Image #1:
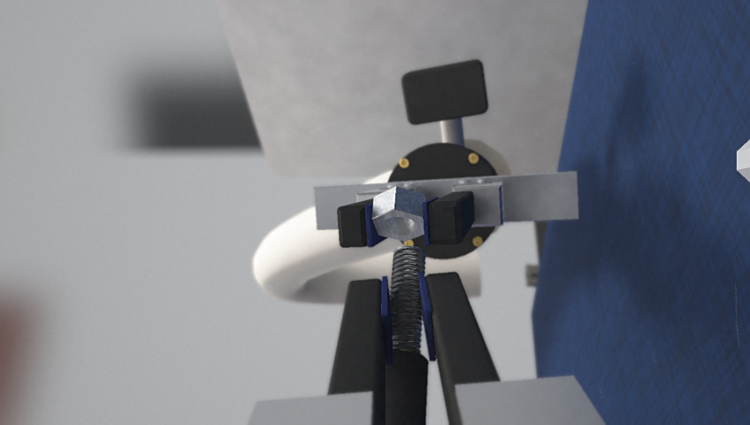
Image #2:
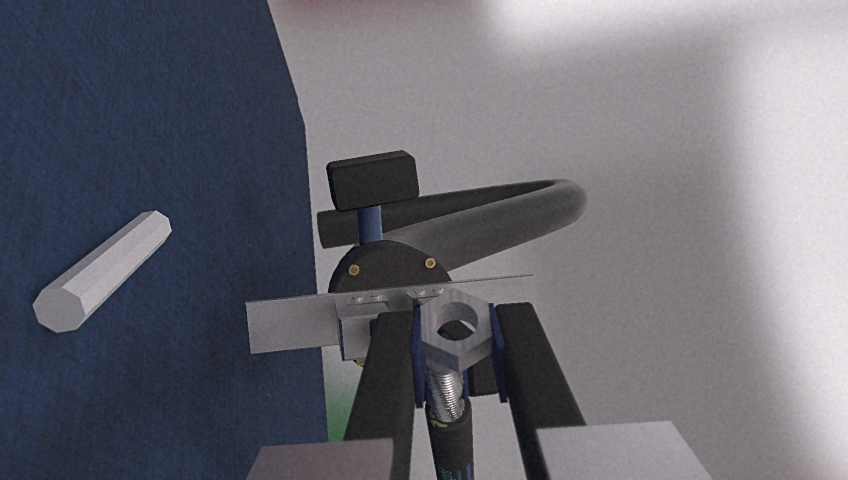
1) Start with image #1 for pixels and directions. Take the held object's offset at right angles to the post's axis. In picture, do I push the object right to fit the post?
Yes

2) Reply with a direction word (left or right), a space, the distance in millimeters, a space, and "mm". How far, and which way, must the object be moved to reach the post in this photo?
right 3.6 mm

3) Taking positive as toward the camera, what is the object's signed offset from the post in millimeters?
-1.9 mm

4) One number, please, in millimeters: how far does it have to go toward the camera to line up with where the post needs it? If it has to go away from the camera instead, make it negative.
+1.9 mm

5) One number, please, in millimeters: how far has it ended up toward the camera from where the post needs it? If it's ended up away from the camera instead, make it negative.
-1.9 mm
